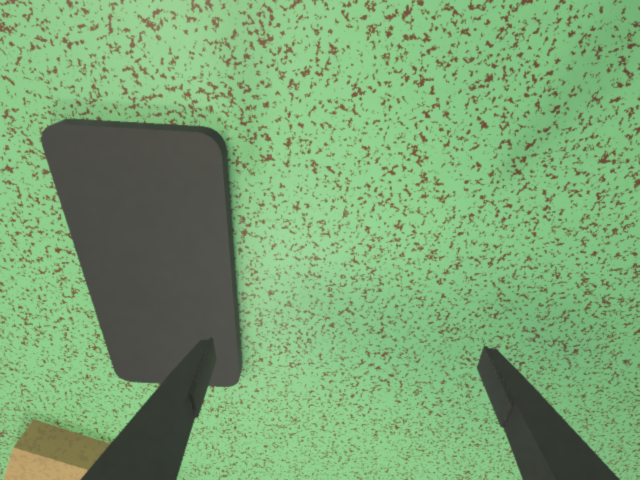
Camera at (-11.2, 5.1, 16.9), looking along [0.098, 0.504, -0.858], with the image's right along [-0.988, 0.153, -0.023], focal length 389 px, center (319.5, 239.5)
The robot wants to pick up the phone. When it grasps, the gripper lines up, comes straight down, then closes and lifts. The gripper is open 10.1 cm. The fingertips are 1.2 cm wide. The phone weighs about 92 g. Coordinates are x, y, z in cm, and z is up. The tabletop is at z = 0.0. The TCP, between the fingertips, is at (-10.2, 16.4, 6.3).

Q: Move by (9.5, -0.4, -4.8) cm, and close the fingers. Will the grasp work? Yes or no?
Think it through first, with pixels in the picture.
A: Open fingertips: (55, 289) and (254, 295)
Their height above the table: 1.6 cm
Way in: clear.
Between the pads: nothing. They close 0.6 cm short of it.
Answer: No

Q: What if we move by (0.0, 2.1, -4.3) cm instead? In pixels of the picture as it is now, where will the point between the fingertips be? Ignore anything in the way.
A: (348, 317)

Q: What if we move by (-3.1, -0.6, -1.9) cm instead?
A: (419, 299)

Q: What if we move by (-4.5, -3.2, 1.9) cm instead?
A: (493, 309)

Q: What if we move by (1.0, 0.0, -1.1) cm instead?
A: (320, 334)

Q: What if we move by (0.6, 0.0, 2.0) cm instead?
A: (331, 398)

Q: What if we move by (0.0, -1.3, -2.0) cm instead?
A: (341, 293)

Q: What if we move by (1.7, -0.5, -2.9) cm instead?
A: (305, 299)

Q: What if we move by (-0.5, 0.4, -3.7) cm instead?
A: (356, 296)
